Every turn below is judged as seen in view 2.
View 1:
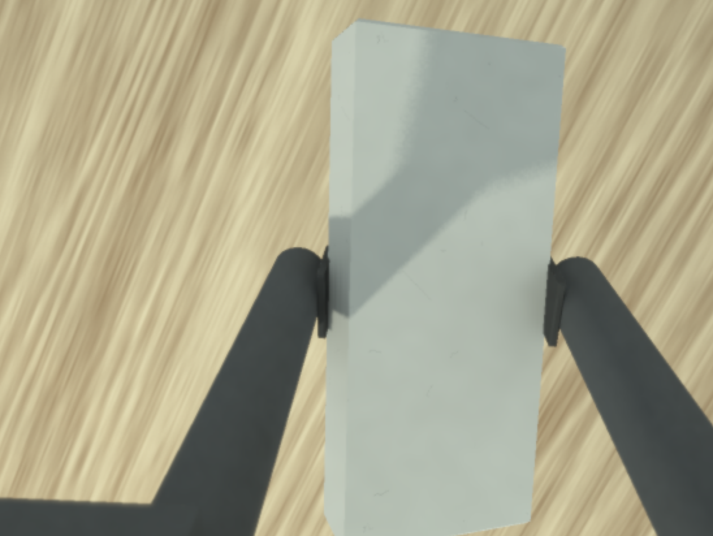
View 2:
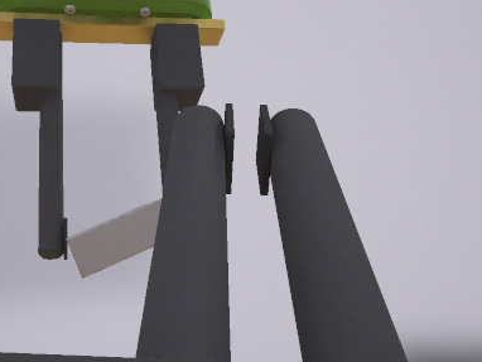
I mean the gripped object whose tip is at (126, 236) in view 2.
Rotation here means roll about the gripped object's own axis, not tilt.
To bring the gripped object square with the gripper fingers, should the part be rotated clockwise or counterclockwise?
clockwise
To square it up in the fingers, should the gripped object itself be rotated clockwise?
yes
